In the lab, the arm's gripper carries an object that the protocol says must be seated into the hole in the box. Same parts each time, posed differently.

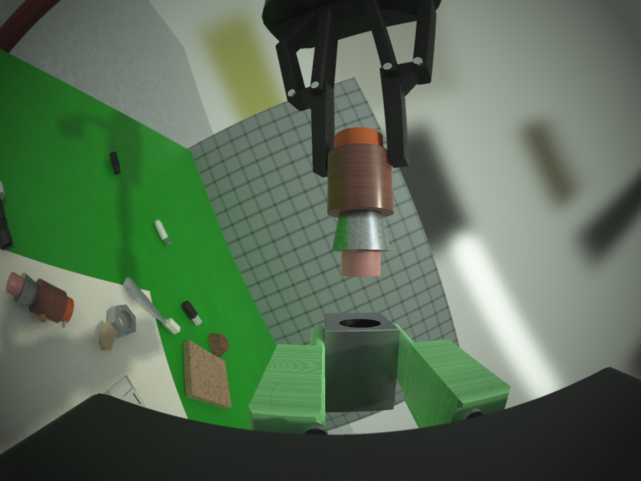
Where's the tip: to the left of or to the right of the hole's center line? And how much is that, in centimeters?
0.00 cm
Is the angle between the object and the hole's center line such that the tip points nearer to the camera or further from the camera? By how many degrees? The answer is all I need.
0°
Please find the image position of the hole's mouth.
(360, 323)

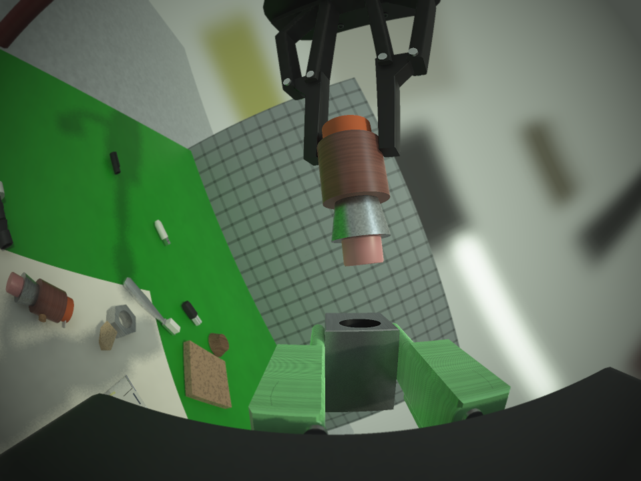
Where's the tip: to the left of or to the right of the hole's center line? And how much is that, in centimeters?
Right, 0.13 cm
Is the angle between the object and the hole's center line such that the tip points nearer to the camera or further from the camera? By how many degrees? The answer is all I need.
Nearer, 1°
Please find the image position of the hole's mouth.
(360, 323)

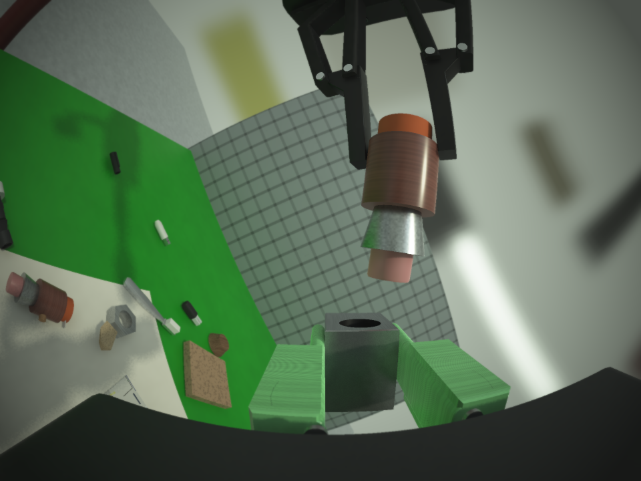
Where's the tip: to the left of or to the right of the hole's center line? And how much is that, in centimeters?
Right, 1.14 cm
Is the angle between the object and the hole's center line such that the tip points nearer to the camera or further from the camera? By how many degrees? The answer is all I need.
Further, 2°
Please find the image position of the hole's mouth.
(360, 323)

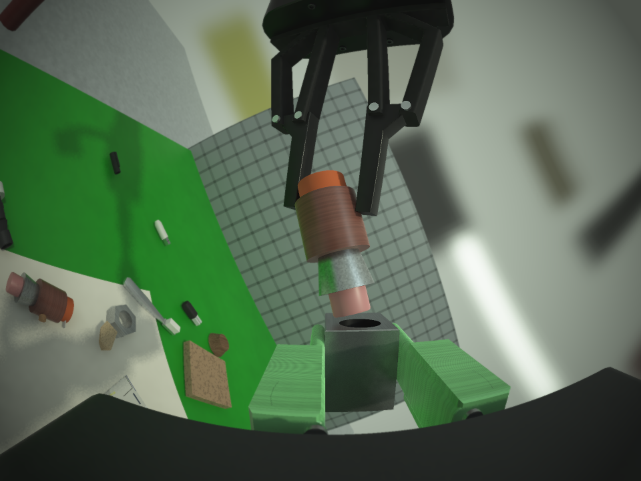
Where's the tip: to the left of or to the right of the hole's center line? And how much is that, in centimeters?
Left, 0.35 cm
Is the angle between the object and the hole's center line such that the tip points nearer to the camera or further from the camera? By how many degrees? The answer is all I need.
Nearer, 6°
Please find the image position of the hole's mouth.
(360, 323)

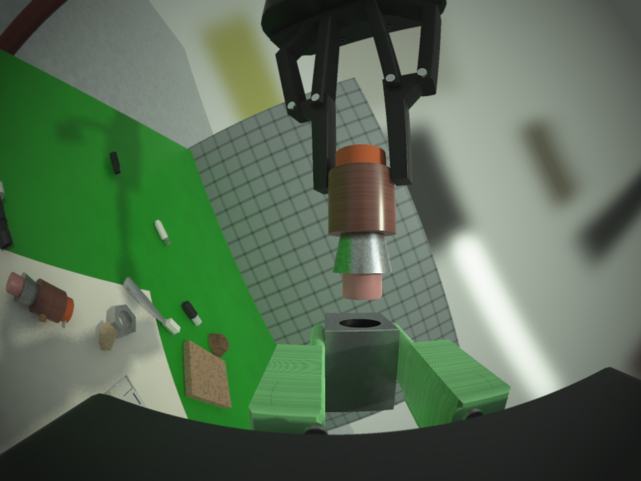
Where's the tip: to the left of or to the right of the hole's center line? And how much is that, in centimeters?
Right, 0.06 cm
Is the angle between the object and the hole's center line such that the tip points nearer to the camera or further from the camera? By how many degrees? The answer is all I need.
0°
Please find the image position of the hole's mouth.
(360, 323)

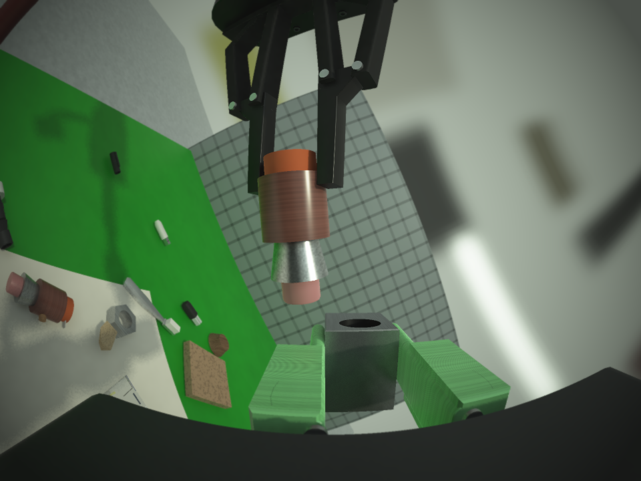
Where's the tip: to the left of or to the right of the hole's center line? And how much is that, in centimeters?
Left, 2.61 cm
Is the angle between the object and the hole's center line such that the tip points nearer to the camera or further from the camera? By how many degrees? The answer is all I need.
Further, 10°
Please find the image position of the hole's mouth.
(360, 323)

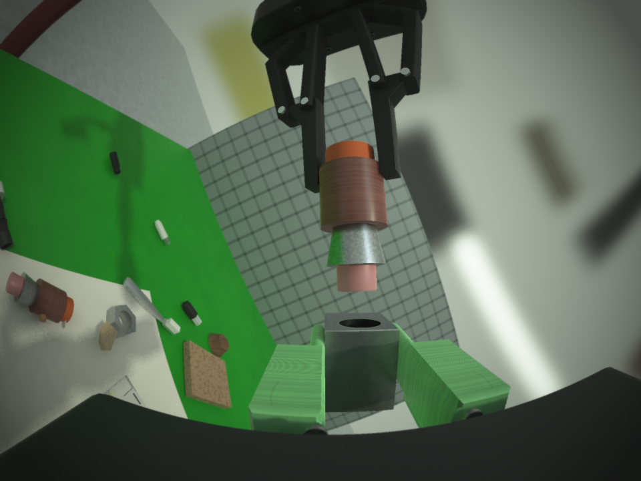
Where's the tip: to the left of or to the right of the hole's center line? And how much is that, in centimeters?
Left, 0.16 cm
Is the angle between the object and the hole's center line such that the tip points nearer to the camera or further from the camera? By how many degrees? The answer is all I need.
Nearer, 3°
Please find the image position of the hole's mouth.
(360, 323)

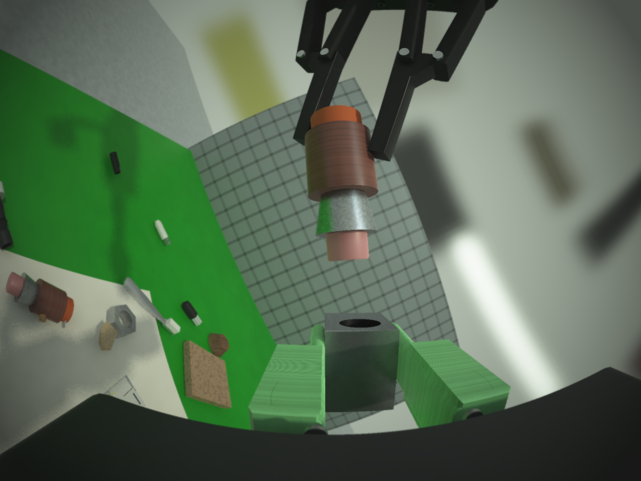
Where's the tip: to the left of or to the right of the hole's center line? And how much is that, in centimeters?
Left, 0.53 cm
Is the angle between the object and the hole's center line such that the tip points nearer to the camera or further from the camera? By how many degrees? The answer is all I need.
Further, 1°
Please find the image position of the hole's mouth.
(360, 323)
